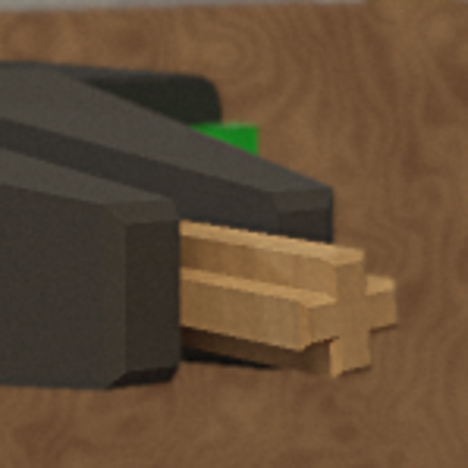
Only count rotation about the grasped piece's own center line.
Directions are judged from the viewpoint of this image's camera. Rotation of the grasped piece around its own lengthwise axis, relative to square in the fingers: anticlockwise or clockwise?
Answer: Anticlockwise
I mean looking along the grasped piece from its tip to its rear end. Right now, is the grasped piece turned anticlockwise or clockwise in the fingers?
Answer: Anticlockwise
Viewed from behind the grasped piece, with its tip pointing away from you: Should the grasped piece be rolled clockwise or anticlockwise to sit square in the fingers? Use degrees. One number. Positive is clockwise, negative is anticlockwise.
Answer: -5
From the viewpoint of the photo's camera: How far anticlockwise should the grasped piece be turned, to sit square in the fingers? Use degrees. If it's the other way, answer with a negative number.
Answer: -5
